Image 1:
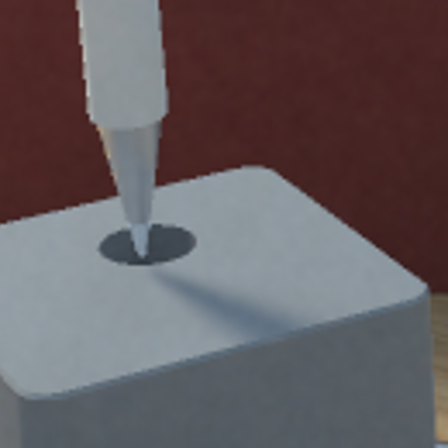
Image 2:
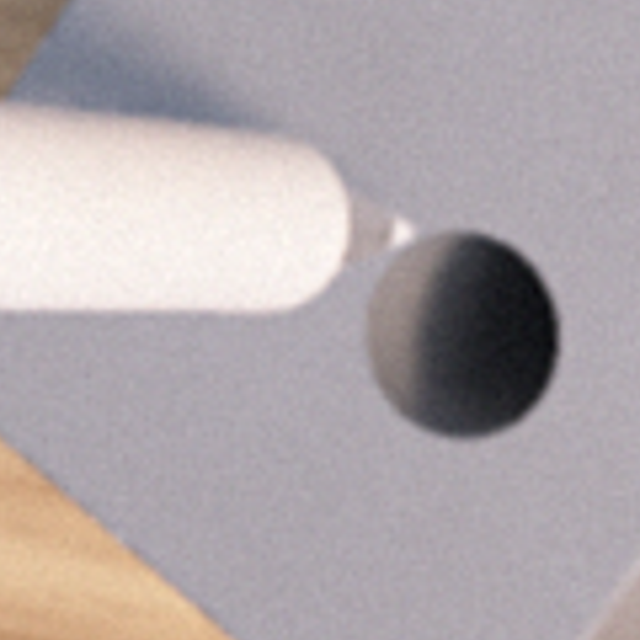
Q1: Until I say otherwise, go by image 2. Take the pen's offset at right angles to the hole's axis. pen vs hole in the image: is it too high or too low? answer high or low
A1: high
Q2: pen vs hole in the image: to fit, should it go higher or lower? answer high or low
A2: low
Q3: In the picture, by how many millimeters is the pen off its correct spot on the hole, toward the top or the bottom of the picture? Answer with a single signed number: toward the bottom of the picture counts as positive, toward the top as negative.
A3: -6.0 mm
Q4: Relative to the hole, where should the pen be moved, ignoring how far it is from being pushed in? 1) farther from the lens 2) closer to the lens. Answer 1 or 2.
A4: 2
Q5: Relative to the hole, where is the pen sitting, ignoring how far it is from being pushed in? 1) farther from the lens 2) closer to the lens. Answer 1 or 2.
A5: 1
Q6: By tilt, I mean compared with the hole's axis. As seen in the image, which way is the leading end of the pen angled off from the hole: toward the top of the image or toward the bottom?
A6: bottom
